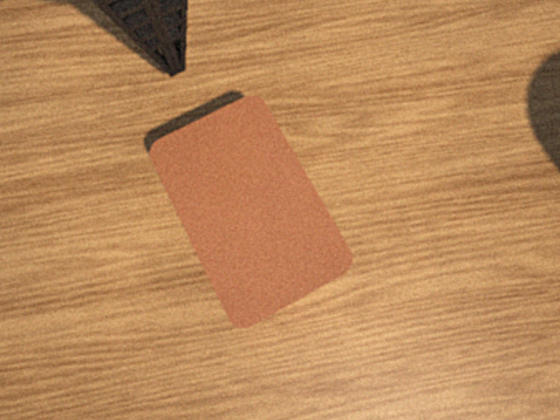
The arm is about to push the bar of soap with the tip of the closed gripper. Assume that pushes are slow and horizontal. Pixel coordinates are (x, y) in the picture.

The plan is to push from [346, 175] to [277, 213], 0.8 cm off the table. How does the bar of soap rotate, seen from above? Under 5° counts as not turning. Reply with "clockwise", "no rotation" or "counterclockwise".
clockwise
